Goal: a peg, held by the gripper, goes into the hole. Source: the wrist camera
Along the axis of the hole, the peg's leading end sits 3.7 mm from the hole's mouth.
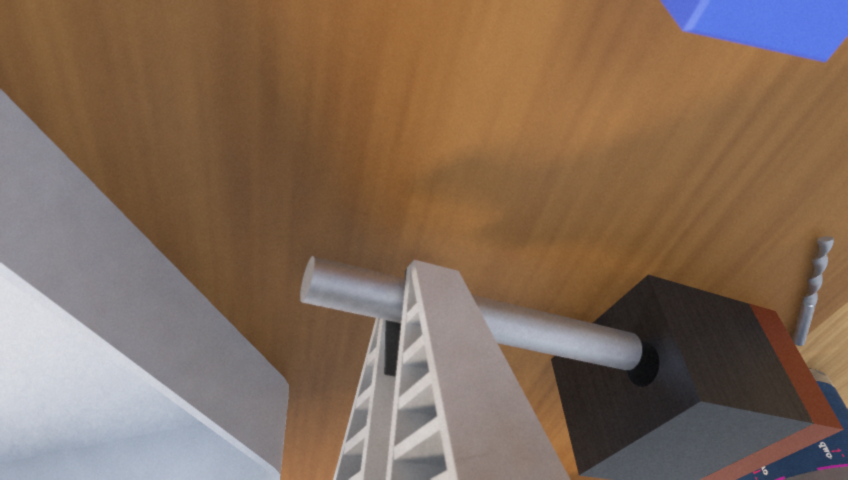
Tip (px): (628, 351)
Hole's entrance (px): (642, 364)
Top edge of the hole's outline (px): (646, 342)
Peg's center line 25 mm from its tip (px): (546, 332)
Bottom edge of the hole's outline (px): (638, 386)
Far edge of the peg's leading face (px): (615, 348)
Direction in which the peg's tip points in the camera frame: [0.90, 0.24, 0.35]
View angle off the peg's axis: 48°
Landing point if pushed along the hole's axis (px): (639, 353)
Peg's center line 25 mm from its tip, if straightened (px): (546, 332)
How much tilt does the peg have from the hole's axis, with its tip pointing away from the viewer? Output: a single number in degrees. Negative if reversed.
0
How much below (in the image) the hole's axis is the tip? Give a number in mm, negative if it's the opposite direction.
-2
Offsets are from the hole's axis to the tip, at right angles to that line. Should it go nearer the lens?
Yes
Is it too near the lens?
No
